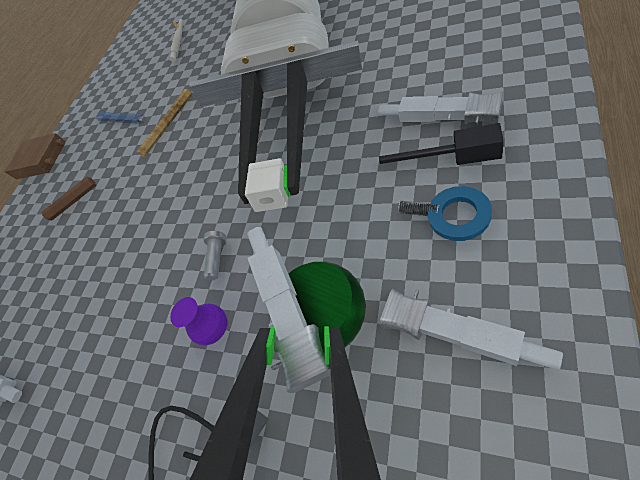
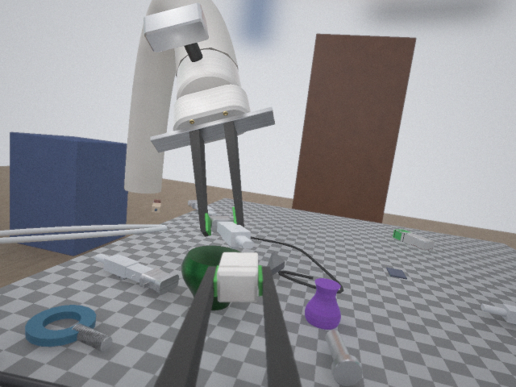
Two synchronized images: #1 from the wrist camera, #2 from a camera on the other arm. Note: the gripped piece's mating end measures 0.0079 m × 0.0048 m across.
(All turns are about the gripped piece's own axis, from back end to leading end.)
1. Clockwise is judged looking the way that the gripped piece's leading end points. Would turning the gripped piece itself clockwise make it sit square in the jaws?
yes

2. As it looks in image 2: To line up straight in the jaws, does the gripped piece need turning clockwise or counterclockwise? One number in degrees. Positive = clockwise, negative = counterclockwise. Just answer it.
-18

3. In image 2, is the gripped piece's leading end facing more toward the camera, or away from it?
toward
